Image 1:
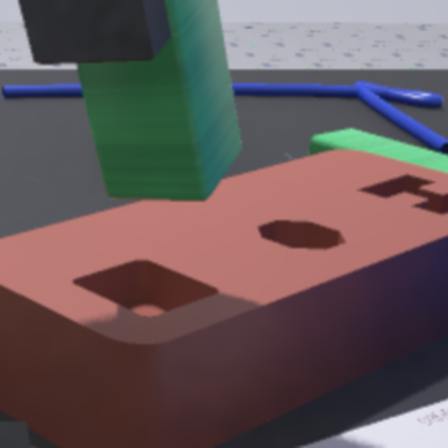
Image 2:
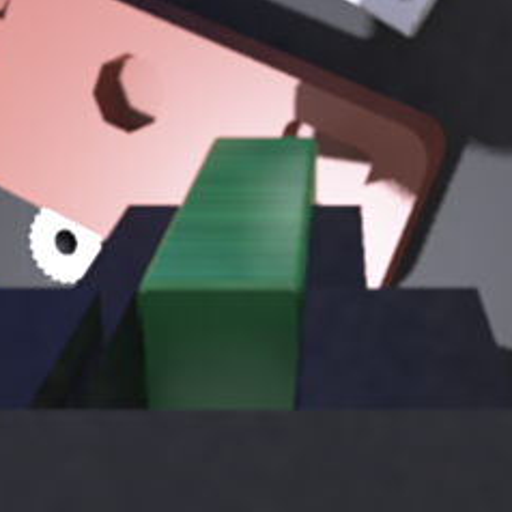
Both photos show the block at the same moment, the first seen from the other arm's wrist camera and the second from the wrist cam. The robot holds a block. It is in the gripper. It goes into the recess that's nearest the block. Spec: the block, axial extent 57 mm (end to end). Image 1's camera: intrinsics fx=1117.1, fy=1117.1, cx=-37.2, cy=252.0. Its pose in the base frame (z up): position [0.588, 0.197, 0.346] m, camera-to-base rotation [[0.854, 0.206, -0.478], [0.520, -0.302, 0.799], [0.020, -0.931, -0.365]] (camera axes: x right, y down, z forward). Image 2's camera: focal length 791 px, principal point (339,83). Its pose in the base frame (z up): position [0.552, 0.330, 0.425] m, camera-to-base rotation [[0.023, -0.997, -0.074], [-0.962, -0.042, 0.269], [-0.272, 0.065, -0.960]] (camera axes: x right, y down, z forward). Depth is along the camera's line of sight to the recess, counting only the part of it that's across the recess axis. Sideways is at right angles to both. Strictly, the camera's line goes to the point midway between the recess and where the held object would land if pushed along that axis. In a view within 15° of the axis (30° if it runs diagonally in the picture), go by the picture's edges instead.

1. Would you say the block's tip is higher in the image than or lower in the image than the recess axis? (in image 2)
higher

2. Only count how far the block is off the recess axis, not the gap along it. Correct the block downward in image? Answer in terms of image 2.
Yes

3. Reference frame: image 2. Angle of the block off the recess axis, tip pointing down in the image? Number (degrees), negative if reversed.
-16

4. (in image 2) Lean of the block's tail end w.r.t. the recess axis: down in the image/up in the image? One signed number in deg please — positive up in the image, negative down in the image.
-16

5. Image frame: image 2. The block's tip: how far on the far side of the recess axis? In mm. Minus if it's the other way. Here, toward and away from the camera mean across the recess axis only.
1

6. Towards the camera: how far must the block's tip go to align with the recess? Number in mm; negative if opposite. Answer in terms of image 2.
1

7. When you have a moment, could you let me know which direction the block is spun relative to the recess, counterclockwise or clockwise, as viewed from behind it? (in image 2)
Counterclockwise

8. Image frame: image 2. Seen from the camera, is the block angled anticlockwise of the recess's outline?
Yes

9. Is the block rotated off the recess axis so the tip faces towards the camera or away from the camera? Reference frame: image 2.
away

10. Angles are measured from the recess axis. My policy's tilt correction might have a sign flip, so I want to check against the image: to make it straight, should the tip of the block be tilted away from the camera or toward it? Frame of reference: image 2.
The tip should be tilted toward the camera.
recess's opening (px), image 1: (145,286)
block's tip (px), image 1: (175,174)
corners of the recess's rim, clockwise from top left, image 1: (66,281), (142,257), (224,291), (148,318)
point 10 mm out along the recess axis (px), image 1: (149,236)
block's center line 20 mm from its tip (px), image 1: (155,74)
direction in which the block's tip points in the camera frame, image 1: [0.26, 0.83, 0.48]
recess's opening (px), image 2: (313,179)
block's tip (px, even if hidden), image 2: (265,184)
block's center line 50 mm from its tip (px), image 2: (230,325)
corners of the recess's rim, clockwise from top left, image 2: (288,116), (374,155), (339,243), (255,202)
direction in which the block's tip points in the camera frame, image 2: [0.00, -0.24, 0.97]
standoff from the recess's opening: 22 mm
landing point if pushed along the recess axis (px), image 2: (301,166)
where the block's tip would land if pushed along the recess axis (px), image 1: (164,284)
